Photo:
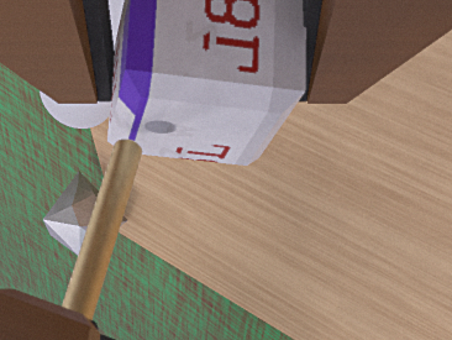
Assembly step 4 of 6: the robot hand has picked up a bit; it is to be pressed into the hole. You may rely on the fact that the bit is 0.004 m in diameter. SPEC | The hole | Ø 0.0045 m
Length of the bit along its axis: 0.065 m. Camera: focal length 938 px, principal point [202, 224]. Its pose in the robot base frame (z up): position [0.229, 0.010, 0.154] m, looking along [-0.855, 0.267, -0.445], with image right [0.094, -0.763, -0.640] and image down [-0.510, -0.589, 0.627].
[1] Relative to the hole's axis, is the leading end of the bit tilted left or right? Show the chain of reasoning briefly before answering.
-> Leading end at [128, 146]
20 mm back along its center line: [91, 265]
If it were straight, that would be at [118, 288]
The difference has a component of 27.1 px left
At about 7.79 px/mm, that's 27.1 / 7.79 = 3.5 mm
Its rear end leans asin(3.5 / 20) = 10° that way, so its leading end points right
Answer: right
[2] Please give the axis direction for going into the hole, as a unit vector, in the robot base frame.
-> [0.24, 0.61, -0.76]
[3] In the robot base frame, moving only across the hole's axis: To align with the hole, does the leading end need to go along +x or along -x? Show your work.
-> Move right ≈ 4.2 mm, along [0.00, -0.78, -0.63]
Move to the far side ≈ -2.5 mm, along [-0.97, 0.15, -0.19]
x: 4.2 × 0.0 + -2.5 × -0.97 = 2.4 mm
Answer: +x
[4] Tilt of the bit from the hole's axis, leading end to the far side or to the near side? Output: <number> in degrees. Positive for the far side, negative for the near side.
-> 18
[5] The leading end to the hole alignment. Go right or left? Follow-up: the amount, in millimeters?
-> 4.2 mm right
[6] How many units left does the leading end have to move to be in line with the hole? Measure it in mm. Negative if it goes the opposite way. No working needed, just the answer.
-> -4.2
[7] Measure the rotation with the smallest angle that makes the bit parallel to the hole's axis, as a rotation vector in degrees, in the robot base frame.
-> [10, -15, -9]
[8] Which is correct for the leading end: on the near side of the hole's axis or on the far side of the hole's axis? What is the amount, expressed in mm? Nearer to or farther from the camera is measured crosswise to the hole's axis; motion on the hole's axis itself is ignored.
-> 2.5 mm to the far side
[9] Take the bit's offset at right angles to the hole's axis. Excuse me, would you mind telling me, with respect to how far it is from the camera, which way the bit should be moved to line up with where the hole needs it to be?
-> Nearer the camera
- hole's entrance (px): [160, 127]
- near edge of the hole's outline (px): [161, 120]
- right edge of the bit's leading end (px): [140, 149]
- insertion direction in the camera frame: [0.04, -0.96, 0.29]
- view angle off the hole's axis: 67°
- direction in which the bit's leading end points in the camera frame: [0.19, -0.79, 0.58]
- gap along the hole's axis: 2.2 mm
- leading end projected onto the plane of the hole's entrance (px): [129, 132]
